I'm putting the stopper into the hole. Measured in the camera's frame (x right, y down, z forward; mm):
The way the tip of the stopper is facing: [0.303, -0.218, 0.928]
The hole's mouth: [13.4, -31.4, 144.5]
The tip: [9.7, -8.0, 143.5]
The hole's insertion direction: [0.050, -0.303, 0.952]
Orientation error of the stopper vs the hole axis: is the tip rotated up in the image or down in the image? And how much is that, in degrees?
down, 4 degrees
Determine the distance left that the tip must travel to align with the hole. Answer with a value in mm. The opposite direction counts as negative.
-3.3
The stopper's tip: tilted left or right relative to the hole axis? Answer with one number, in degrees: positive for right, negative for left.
15
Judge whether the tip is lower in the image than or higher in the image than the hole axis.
lower
